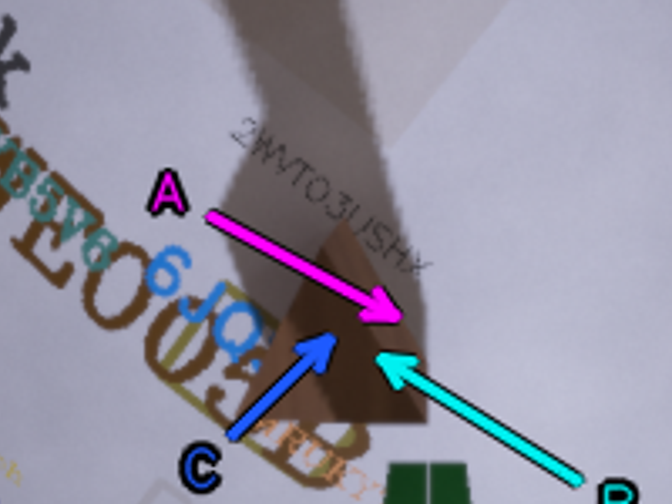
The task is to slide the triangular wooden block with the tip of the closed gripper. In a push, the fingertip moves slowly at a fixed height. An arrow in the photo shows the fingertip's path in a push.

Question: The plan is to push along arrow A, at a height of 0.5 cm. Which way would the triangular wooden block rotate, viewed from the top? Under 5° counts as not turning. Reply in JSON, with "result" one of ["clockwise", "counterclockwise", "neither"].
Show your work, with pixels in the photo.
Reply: The push goes from (211, 216) to (394, 316).
In the photo, it goes mostly right.
The center of mass is at (337, 338). Projected to the push's height, it's at (343, 323).
The push's line passes above the center of mass.
Pushing right, above the center of mass, turns it clockwise.
Answer: {"result": "clockwise"}
